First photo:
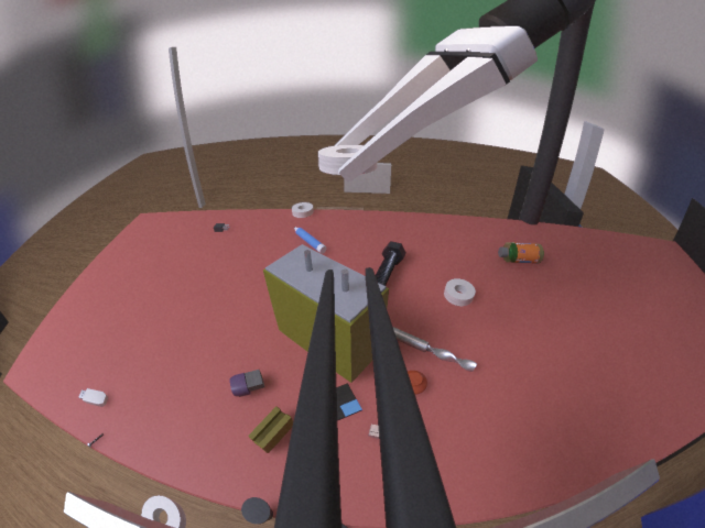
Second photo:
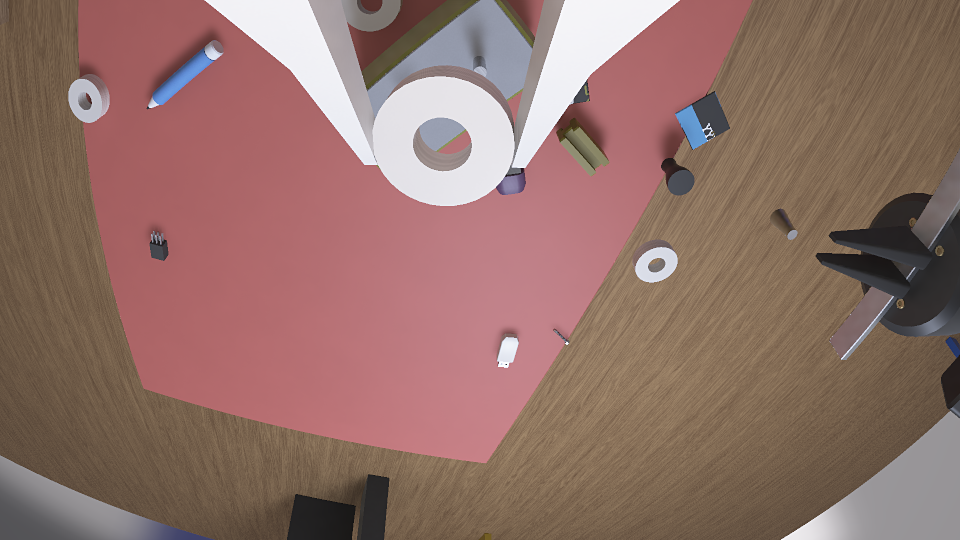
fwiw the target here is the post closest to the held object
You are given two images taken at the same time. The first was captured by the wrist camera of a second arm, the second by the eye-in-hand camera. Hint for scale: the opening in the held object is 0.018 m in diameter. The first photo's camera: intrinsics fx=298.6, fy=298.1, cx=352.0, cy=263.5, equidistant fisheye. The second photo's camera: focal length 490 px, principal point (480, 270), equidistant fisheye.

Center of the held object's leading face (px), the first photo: (348, 166)
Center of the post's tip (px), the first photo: (344, 271)
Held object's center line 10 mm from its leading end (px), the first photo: (348, 154)
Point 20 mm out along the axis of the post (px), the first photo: (344, 252)
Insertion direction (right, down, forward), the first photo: [0.01, 0.78, 0.62]
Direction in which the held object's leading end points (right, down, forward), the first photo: [0.02, 0.83, 0.56]
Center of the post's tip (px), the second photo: (480, 72)
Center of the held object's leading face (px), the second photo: (446, 129)
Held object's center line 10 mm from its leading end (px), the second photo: (443, 141)
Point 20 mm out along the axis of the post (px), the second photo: (480, 84)
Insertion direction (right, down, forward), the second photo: [-0.02, -0.63, 0.77]
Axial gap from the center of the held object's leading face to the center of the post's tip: 89.9 mm
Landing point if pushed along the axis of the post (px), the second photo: (454, 59)
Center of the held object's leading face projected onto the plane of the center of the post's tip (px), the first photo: (349, 261)

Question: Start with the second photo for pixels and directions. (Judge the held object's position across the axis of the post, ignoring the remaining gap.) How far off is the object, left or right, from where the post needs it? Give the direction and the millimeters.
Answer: 12.7 mm left

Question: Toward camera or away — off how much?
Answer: 6.9 mm toward the camera.

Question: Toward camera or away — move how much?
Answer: 6.9 mm away from the camera.

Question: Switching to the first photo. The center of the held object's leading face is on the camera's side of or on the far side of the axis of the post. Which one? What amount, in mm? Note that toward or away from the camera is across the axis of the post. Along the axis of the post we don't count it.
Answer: 13.7 mm to the far side

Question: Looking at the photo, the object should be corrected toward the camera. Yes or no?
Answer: Yes
